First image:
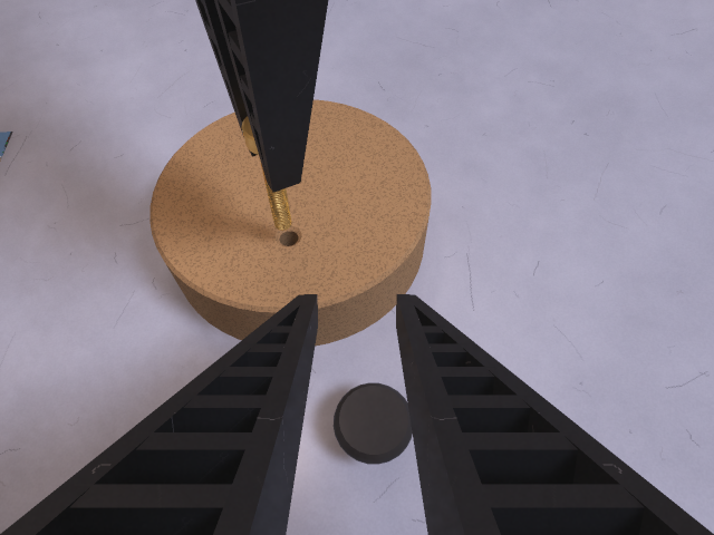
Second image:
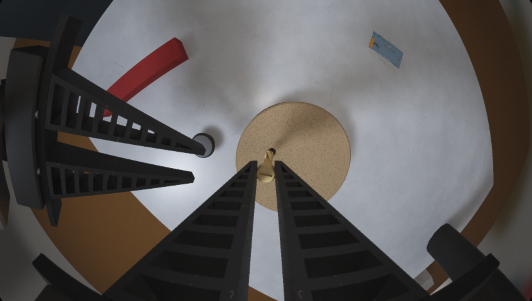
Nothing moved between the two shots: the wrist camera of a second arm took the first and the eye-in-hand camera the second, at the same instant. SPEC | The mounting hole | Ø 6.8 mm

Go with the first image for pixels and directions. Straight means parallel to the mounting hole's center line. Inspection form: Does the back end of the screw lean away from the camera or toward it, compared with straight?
The back end leans 4° toward the camera.
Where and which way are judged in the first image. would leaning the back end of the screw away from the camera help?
yes
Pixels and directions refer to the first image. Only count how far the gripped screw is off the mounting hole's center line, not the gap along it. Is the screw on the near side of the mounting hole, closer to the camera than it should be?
Yes
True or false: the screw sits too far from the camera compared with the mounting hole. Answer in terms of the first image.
False
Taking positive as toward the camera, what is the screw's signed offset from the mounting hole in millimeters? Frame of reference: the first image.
+2.7 mm
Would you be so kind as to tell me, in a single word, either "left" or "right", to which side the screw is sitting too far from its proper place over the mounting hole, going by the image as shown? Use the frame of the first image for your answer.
left
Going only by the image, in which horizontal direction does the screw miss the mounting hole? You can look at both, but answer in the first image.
Leftward
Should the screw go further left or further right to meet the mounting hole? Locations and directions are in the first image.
right
